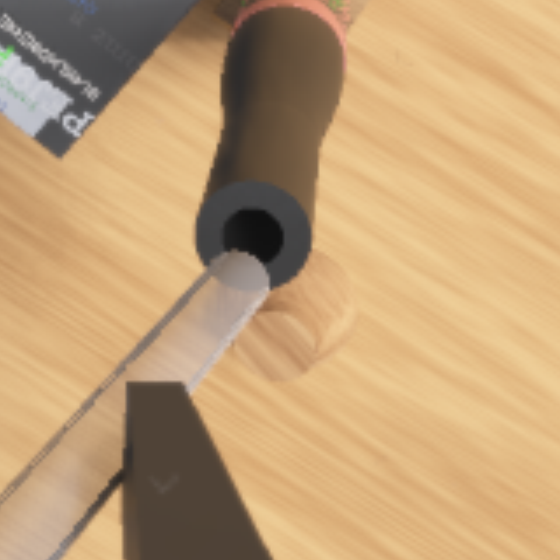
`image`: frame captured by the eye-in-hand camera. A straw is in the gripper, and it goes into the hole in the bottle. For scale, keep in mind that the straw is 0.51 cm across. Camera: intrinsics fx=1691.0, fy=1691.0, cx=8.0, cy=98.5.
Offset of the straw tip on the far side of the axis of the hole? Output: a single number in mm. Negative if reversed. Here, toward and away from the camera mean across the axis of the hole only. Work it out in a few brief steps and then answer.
Tip at (238, 281), hole at (252, 237)
Gap along the axis ≈ 30.4 mm
Pushed straight in, it lands at (259, 170)
Its miss has a component of 66.7 px toward the camera
Scale that way ≈ 9.75 px/mm
Offset = 66.7 / 9.75 = 6.8 mm
So: -6.8
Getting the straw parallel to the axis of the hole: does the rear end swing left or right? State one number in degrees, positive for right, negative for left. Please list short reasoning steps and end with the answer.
Tip at (238, 281)
30 mm back along its center line: (106, 436)
If it were straight, that would be at (205, 448)
The difference has a component of 99.6 px left
At about 15.86 px/mm, that's 99.6 / 15.86 = 6.3 mm
Its rear end leans asin(6.3 / 30) = 12° that way, so its tip points right
So: 12
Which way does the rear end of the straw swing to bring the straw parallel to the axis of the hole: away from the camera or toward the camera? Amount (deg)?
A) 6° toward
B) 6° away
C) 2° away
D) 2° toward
D
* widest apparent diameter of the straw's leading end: 64 px
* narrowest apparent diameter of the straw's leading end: 57 px
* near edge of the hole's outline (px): (258, 208)
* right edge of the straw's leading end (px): (268, 289)
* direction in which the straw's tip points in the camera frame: [0.40, -0.24, 0.88]
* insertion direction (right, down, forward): [0.20, -0.25, 0.95]
